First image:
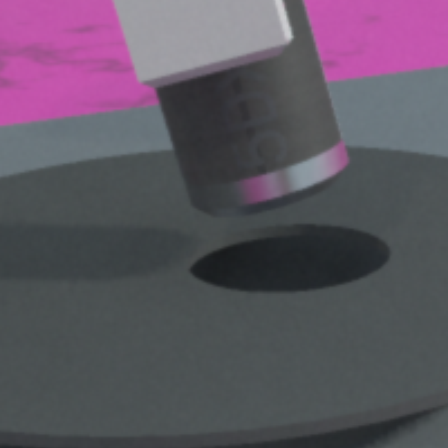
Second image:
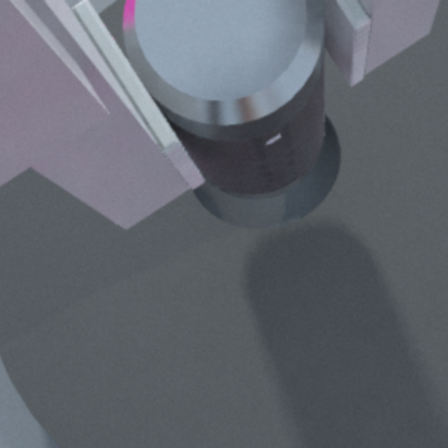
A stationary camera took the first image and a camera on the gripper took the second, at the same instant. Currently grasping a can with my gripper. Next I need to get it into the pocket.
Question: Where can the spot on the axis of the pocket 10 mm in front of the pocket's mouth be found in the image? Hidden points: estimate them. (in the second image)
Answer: (254, 125)

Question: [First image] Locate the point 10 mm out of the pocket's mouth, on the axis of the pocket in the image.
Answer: (284, 192)

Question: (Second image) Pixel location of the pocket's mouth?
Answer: (263, 157)

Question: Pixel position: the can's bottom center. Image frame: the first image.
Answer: (273, 194)

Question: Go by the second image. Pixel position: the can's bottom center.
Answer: (256, 135)

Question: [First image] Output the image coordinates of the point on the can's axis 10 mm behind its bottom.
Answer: (254, 128)

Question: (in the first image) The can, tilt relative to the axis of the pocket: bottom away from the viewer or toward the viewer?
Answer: toward

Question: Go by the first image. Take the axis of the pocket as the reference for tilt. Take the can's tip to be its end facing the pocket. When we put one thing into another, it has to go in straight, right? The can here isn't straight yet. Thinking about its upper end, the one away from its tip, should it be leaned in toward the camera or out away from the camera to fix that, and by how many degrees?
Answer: In toward the camera, 5 degrees.

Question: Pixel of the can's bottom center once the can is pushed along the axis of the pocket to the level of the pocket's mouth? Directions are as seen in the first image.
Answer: (277, 256)

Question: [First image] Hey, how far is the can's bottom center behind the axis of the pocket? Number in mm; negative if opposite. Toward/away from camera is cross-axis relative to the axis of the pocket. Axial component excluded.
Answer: 0.6

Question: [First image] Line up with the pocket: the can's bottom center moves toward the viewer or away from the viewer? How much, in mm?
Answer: toward, 0.6 mm

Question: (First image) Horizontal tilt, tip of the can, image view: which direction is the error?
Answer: Right

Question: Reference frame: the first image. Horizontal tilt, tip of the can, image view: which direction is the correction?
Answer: Left

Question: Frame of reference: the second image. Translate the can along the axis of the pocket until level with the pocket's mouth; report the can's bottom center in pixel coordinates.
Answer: (265, 165)

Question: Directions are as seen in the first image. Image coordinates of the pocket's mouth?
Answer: (288, 256)

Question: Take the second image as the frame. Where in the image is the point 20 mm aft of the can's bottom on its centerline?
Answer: (241, 82)

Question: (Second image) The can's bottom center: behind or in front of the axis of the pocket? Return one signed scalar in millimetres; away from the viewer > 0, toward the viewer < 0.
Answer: -1.7
